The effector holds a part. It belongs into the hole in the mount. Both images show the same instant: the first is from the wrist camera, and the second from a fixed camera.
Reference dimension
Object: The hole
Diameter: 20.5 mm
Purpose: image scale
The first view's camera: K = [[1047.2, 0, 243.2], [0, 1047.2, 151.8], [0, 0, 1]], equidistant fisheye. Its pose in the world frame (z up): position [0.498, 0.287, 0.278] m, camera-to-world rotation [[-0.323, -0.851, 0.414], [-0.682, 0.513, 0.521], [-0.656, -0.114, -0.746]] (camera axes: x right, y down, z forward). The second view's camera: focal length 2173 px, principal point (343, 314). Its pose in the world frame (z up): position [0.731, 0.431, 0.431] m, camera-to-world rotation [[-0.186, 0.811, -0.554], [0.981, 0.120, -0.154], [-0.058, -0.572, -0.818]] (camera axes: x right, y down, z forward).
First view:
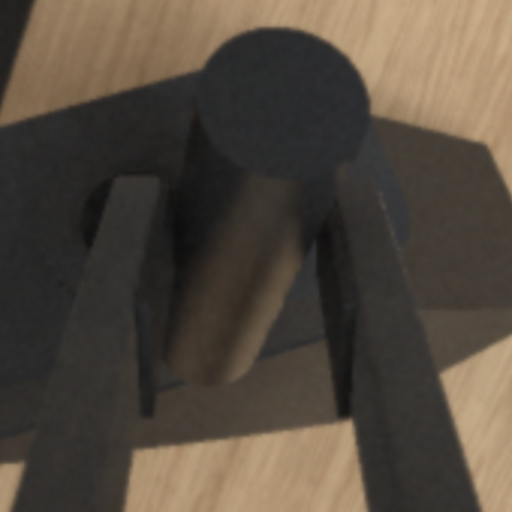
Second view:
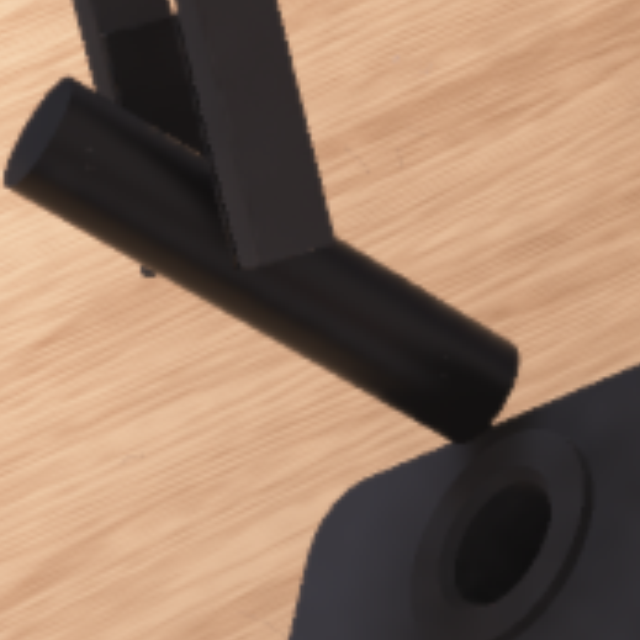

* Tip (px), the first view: (208, 335)
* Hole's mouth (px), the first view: (134, 217)
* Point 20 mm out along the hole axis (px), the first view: (126, 170)
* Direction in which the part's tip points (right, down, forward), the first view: [-0.13, 0.46, 0.88]
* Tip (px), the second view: (481, 391)
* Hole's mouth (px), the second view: (493, 537)
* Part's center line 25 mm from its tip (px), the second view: (354, 317)
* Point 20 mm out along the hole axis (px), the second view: (395, 477)
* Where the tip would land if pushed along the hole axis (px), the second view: (493, 399)
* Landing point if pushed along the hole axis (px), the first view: (208, 339)

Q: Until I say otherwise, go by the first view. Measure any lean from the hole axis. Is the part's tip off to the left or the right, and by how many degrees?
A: The left, 6°

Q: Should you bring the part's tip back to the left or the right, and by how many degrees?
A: The right, 6°

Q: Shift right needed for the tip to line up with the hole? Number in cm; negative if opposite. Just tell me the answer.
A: -1.09

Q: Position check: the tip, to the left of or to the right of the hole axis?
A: Right

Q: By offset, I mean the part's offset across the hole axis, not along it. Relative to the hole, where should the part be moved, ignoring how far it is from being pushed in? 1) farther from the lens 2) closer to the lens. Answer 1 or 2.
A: 1

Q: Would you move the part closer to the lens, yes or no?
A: No

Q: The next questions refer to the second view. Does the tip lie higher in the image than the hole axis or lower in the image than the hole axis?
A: Higher

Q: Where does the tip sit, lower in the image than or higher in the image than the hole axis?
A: Higher
